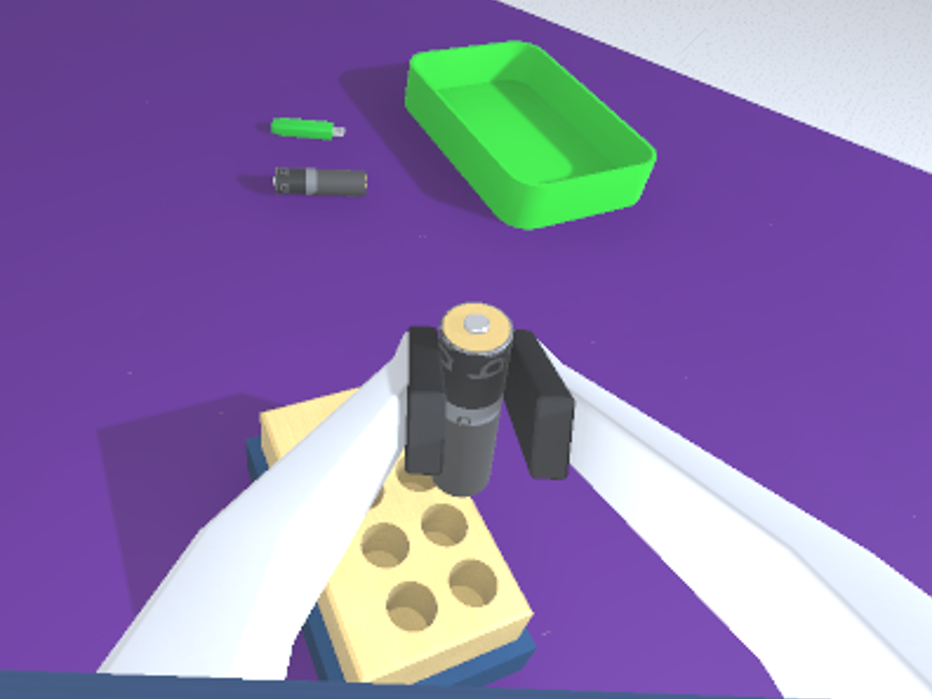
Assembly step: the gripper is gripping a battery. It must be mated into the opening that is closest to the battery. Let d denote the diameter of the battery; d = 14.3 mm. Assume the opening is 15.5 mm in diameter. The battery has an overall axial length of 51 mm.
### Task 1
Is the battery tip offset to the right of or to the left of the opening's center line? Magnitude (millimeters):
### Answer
1.2 mm right

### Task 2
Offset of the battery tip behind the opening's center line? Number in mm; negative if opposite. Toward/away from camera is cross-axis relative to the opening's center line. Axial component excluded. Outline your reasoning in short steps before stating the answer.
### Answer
Lower end at (460, 472), opening at (411, 606)
Gap along the axis ≈ 64.7 mm
Pushed straight in, it lands at (422, 586)
Its miss has a component of 22.1 px away from the viewer
Scale that way ≈ 3.17 px/mm
Offset = 22.1 / 3.17 = 7.0 mm
=> 7.0

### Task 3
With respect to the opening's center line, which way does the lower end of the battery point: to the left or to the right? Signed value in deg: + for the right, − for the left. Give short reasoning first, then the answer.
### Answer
Lower end at (460, 472)
50 mm back along its center line: (476, 326)
If it were straight, that would be at (506, 332)
The difference has a component of 30.2 px to the left
At about 5.25 px/mm, that's 30.2 / 5.25 = 5.8 mm
Its top leans asin(5.8 / 50) = 7° that way, so its lower end points to the right
=> 7
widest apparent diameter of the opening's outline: 53 px
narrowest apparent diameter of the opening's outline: 49 px
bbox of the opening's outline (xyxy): [386, 581, 437, 632]
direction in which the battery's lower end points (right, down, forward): [-0.01, 0.69, 0.72]
